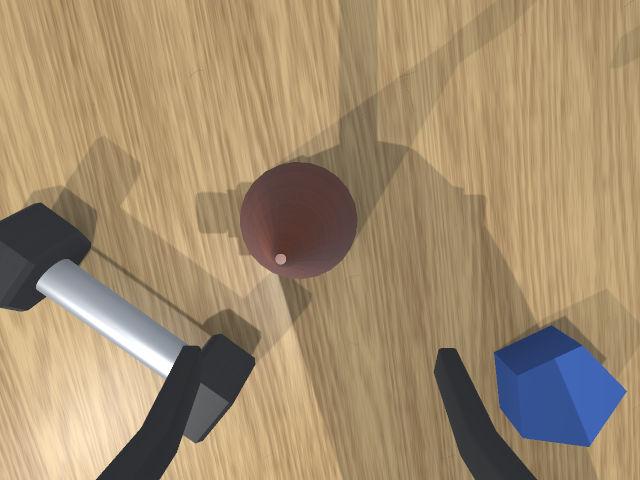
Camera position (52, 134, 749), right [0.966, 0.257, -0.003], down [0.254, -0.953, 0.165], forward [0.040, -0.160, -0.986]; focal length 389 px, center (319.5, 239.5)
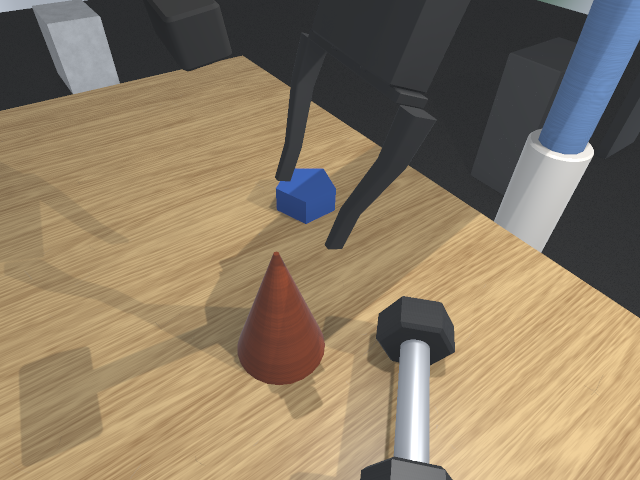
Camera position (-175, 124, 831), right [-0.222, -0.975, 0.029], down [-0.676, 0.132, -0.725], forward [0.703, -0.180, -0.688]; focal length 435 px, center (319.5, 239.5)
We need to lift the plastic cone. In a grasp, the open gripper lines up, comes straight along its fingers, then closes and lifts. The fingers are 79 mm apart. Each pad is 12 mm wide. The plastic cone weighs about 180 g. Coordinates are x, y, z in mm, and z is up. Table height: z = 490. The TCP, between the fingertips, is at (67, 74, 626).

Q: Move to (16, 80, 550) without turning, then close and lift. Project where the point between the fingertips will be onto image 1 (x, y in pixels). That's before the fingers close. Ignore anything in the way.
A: (227, 258)

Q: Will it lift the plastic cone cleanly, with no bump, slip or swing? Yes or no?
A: No
